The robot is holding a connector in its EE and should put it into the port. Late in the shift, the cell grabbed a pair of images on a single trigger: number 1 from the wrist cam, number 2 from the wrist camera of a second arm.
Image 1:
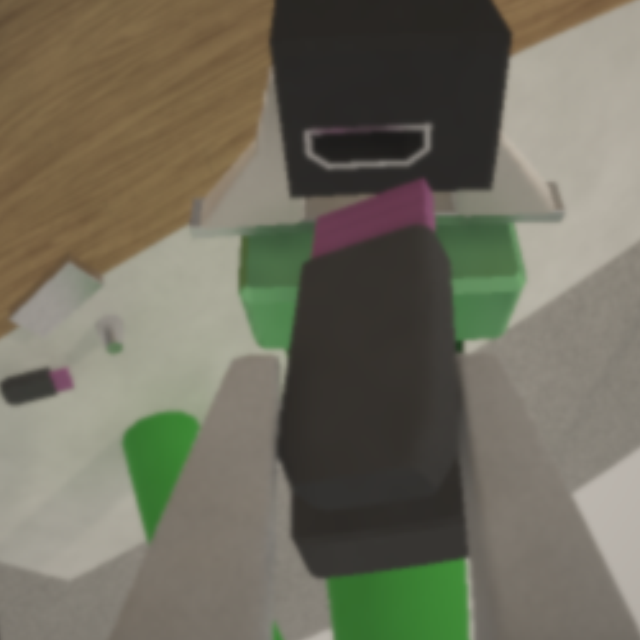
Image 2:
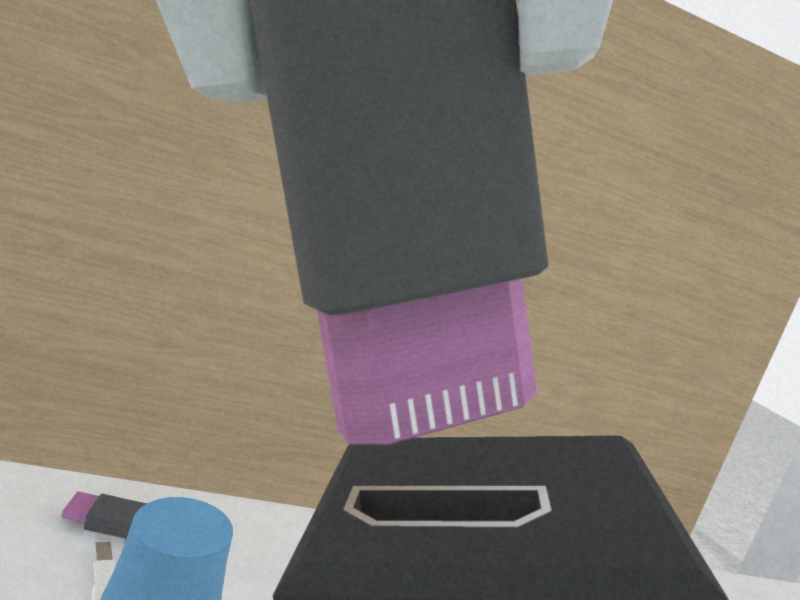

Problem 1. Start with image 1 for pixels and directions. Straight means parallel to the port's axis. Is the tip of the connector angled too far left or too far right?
Too far right
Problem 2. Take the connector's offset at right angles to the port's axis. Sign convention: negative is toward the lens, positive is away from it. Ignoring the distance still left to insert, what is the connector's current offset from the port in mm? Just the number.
5.3
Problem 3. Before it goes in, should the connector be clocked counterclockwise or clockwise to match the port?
clockwise
